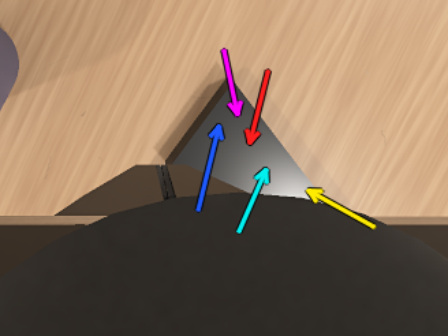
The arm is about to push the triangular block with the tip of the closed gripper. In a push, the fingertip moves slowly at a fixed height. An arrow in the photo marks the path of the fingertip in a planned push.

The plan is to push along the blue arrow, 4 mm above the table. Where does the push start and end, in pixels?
From (198, 209) to (218, 126)

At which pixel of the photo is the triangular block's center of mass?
(246, 157)

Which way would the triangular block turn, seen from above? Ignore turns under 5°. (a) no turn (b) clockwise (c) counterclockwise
b
